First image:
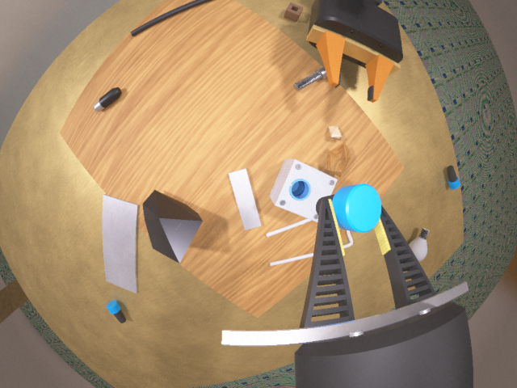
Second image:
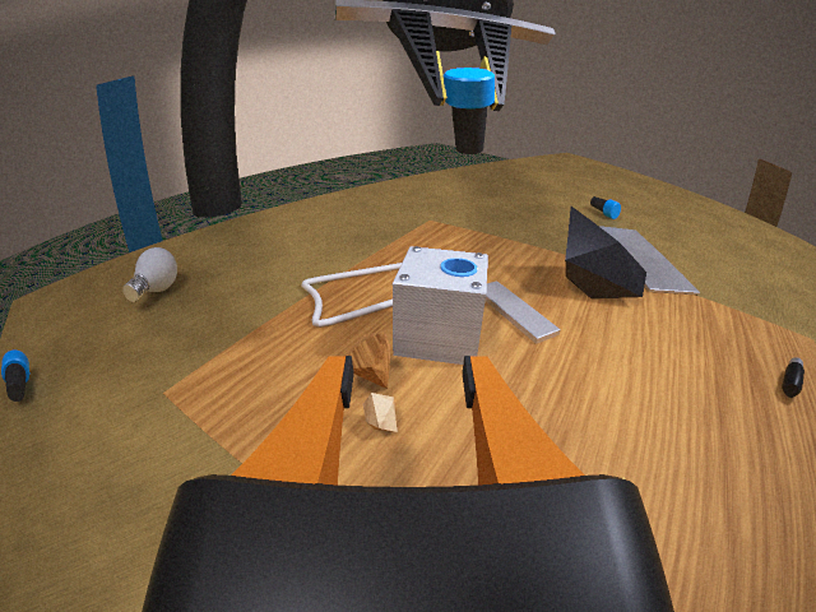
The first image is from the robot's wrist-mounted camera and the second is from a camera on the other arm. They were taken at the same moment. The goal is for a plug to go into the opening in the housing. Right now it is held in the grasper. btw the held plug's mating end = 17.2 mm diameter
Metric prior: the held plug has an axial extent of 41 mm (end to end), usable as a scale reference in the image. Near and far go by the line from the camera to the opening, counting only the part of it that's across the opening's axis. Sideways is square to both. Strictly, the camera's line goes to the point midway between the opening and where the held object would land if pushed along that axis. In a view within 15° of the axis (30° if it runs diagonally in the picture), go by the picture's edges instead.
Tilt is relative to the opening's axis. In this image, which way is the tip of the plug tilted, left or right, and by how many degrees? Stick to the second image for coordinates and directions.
Right, 3.1 degrees
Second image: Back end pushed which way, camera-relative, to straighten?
Away from the camera.
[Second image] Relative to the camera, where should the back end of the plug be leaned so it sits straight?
Away from the camera
